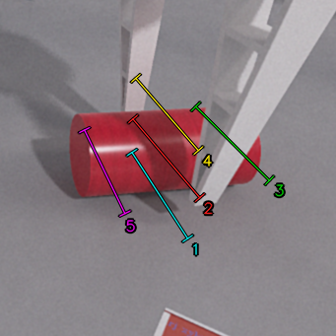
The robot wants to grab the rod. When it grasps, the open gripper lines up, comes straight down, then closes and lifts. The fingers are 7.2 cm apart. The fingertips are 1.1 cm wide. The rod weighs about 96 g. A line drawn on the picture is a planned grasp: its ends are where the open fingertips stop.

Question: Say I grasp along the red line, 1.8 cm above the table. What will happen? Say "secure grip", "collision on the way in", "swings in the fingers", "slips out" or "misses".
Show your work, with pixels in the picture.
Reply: Open fingertips: (132, 119) and (199, 197)
Way in: clear.
The fingers overlap it by 2.3 cm from their tips.
Width at the pads: 4.0 cm
Once gripped, the pads press on it head-on.
Weight: about 96 g
Center of mass: (160, 149), 0.2 cm horizontally from the middle of where it's gripped
The pads can hold that.
Answer: secure grip
